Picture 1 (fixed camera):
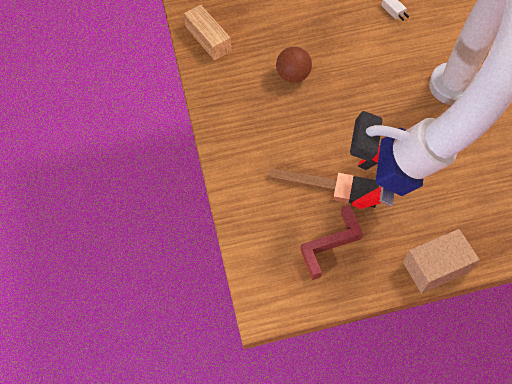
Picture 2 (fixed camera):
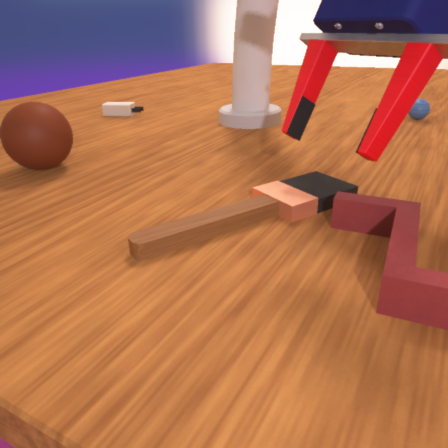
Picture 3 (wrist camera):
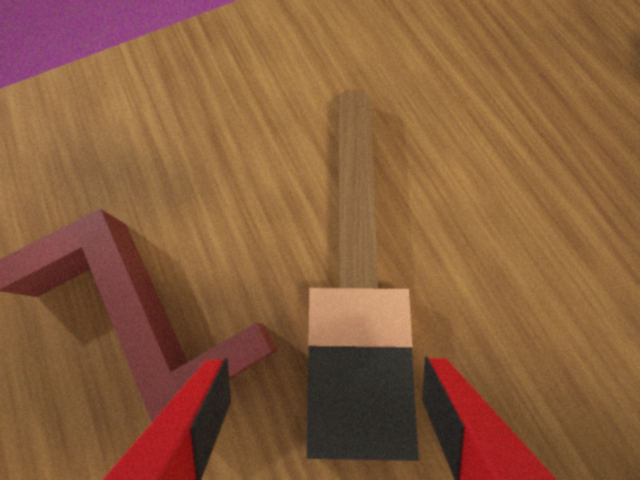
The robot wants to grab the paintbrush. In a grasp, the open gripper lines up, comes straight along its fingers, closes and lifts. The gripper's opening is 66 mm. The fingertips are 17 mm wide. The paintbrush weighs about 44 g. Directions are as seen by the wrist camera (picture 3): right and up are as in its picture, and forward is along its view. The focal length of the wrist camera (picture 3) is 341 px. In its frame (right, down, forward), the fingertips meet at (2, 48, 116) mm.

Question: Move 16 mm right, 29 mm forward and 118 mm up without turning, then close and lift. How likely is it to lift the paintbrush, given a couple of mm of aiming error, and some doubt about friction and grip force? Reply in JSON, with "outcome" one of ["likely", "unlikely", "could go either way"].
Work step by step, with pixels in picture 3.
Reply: Open fingertips: (285, 75) and (440, 72)
Their height above the table: 55 mm
Way in: clear.
Between the pads: nothing. They close 45 mm short of it.
Answer: {"outcome": "unlikely"}

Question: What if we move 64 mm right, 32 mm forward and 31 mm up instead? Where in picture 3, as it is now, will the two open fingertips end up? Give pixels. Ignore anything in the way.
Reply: (395, 279) and (547, 278)

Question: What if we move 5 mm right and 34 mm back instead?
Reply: (214, 437) and (488, 436)

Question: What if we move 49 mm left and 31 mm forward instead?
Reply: (136, 350) and (288, 349)
